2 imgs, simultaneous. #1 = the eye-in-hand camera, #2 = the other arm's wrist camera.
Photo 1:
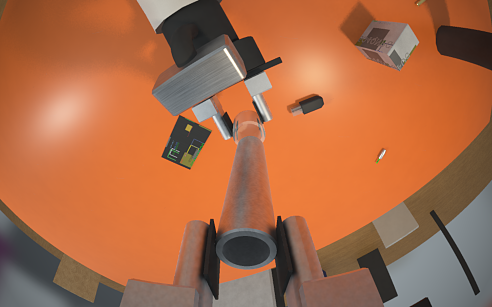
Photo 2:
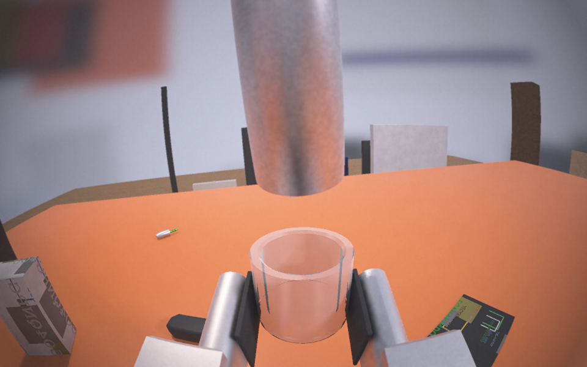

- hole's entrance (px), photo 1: (249, 135)
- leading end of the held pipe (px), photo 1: (250, 149)
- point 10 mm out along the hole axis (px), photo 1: (249, 141)
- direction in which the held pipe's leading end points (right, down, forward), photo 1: [0.03, -0.35, 0.93]
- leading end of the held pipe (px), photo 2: (299, 172)
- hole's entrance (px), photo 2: (301, 248)
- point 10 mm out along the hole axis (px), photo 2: (301, 216)
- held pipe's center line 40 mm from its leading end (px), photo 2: (284, 6)
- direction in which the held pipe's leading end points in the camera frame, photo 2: [0.09, 0.87, 0.49]
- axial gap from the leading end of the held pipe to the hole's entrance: 22.1 mm
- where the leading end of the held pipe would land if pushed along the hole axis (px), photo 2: (301, 249)
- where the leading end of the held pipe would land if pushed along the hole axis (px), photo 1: (249, 135)

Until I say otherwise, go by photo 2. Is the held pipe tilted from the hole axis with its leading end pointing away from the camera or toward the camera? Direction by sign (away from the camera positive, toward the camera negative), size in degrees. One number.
15

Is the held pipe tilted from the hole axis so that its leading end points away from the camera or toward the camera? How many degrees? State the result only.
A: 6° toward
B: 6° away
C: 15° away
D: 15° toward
C

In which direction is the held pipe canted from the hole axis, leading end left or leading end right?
right

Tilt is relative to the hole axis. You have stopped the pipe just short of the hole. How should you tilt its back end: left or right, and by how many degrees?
Right, 3°
